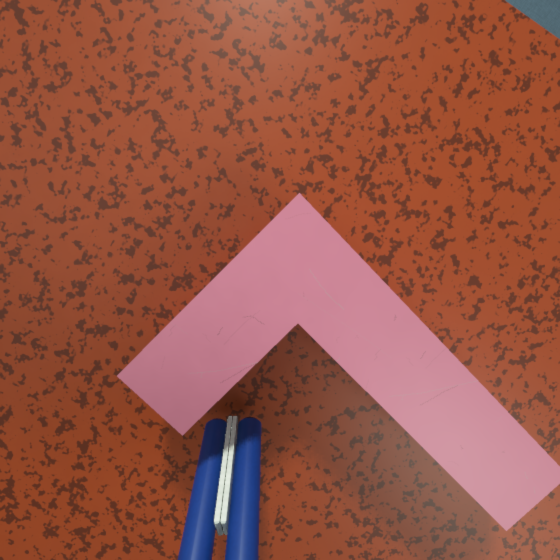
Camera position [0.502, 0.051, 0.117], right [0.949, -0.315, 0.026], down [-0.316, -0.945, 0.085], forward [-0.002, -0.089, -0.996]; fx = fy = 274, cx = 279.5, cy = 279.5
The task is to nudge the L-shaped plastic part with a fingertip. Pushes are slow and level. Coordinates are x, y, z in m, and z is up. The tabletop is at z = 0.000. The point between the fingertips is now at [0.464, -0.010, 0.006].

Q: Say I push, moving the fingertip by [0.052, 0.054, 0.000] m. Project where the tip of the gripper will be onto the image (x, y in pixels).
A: [311, 263]

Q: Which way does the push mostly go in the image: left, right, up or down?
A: up

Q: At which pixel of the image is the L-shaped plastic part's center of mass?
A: [339, 348]

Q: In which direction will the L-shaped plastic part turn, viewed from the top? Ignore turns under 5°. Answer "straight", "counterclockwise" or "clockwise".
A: clockwise

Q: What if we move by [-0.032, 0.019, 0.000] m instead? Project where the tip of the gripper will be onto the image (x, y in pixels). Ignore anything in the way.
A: [146, 406]
